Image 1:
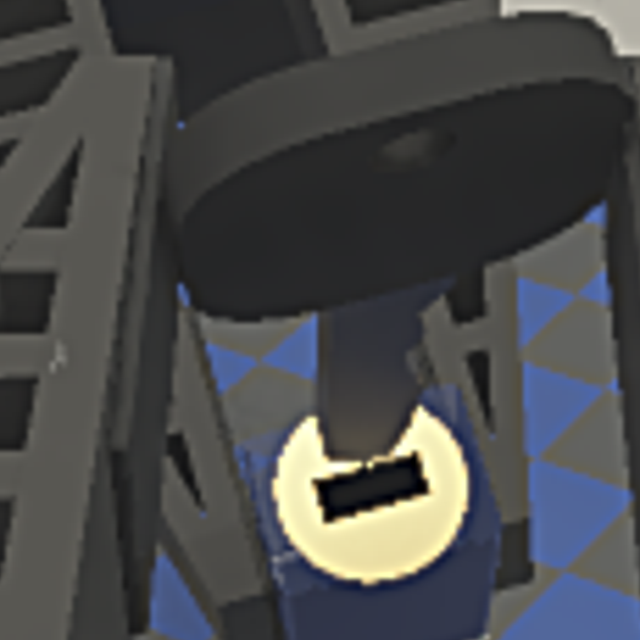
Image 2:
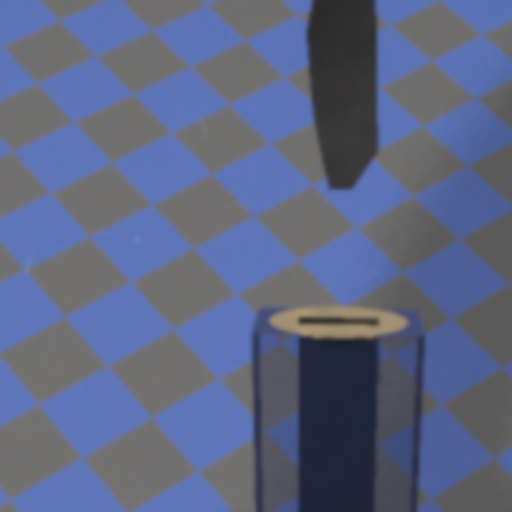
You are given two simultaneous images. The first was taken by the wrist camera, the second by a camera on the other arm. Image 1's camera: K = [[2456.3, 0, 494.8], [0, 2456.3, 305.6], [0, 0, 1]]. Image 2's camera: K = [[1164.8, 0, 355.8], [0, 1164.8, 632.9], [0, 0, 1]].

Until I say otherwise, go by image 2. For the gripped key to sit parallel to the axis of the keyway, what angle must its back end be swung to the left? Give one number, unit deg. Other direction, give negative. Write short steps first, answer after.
Tip at (340, 188)
10 mm back along its center line: (337, 60)
If it were straight, that would be at (342, 60)
The difference has a component of 5.0 px to the left
At about 12.05 px/mm, that's 5.0 / 12.05 = 0.4 mm
Its back end leans asin(0.4 / 10) = 2° that way, so its tip points to the right
So: -2

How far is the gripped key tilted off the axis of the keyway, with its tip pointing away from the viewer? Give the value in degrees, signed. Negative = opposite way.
0

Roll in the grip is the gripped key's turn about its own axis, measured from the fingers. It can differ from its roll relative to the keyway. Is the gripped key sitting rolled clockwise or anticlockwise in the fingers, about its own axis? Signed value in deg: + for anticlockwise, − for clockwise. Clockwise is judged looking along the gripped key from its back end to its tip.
17

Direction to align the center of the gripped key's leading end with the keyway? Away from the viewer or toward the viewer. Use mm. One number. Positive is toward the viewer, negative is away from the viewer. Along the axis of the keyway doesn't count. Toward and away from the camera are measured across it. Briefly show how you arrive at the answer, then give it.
Image 2: tip at (340, 188), keyway at (338, 321)
Image 1: tip at (370, 442), keyway at (371, 487)
Let g be the gap along the axis, d the offset away from image 2's camera, and s the offset to the right in image 2
s ≈ 0.0 mm
In image 2 it looks 11.1 mm out along the axis: 0.98 g + 0.21 d = 11.1
In image 1 it looks 2.8 mm out along the axis: 0.27 g - 0.94 d - 0.23 s = 2.8
Solving: g = 11.3 mm, d = 0.3 mm
So: 0.3
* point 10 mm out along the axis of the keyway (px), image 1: (369, 444)
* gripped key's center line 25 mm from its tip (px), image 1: (384, 299)
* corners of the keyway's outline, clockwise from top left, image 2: (298, 317), (378, 318), (379, 326), (297, 324)
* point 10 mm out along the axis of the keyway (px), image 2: (340, 205)
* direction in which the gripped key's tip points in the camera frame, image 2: [0.02, 0.89, 0.46]
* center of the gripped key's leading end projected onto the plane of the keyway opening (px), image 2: (338, 320)
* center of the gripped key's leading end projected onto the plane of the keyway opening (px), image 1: (372, 492)
